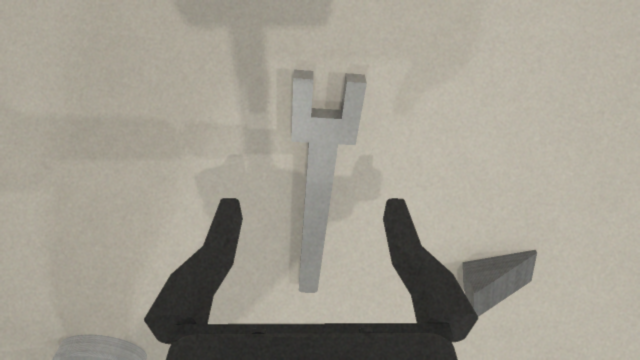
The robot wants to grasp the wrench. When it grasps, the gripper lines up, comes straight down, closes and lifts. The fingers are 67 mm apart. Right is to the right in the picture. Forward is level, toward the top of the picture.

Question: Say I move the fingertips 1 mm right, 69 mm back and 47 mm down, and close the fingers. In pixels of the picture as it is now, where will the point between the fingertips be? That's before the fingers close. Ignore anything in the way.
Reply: (316, 228)

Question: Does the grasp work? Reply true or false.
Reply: true
